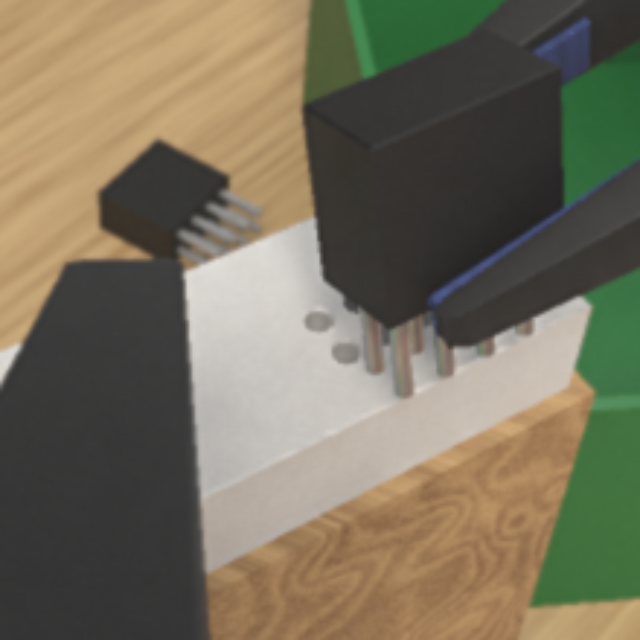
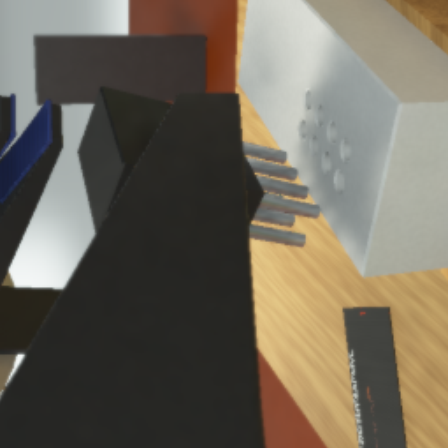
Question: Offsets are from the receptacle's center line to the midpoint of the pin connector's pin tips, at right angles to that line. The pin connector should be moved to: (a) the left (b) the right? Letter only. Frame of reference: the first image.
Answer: a
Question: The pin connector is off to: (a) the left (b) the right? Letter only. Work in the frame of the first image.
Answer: b
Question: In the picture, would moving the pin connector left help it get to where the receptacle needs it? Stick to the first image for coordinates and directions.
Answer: Yes
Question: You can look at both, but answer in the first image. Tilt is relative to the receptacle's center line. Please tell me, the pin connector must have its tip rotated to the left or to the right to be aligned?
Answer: To the left.
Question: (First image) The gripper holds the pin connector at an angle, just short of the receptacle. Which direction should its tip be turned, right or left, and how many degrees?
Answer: Left, 12 degrees
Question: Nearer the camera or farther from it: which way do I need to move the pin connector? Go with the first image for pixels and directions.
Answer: Farther from it.
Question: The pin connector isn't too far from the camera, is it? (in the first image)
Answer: No, it isn't.
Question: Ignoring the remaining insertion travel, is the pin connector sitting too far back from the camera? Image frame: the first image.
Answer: No.
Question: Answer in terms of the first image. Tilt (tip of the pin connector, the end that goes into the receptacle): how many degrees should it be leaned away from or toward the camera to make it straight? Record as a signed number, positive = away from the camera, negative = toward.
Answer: 11°
